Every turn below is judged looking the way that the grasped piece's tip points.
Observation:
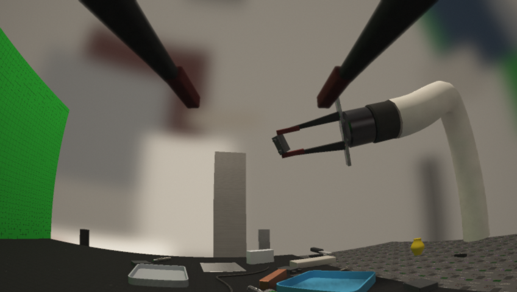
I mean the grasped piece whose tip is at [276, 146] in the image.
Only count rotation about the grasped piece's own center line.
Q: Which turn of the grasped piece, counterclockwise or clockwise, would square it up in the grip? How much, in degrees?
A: 15.9° counterclockwise
